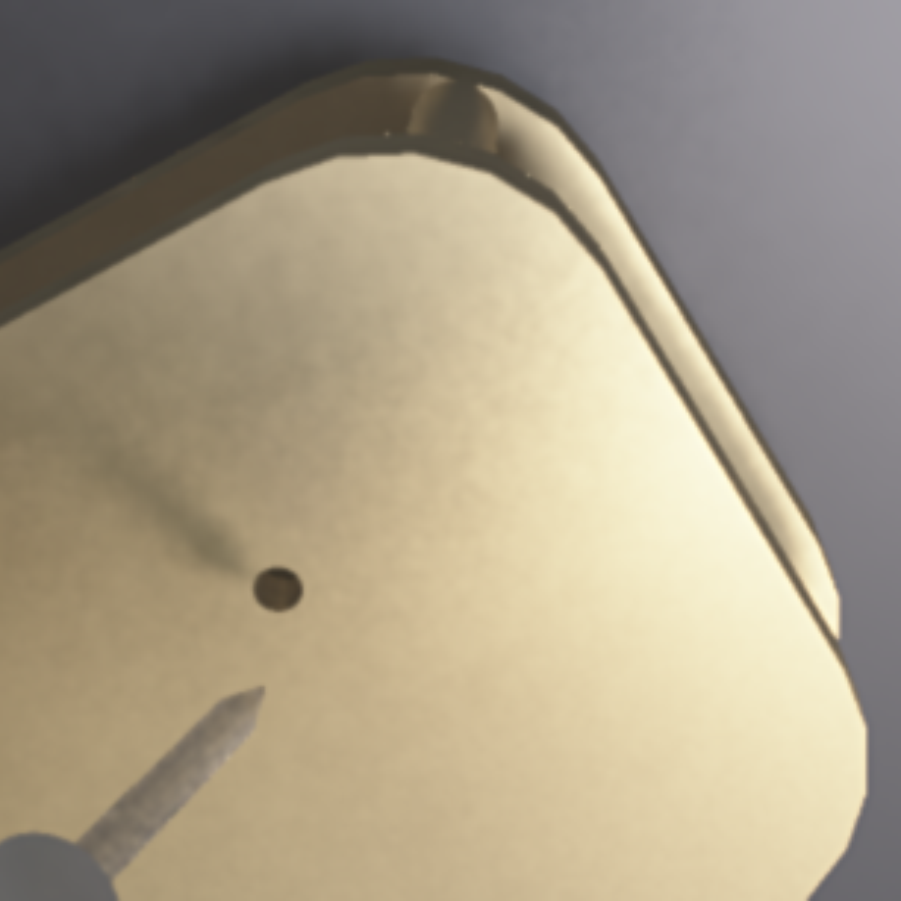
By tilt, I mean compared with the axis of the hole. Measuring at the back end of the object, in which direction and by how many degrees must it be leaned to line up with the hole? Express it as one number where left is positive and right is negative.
-17°
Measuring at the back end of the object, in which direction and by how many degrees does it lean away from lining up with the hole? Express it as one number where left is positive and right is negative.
+17°
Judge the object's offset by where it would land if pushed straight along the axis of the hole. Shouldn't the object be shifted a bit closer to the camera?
Yes
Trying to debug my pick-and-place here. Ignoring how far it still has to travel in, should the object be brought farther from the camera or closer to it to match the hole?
Closer
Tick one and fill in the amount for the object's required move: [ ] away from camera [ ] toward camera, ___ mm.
Toward camera, 1.6 mm
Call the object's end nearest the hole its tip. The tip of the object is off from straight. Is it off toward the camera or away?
away
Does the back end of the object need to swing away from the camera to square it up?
Yes
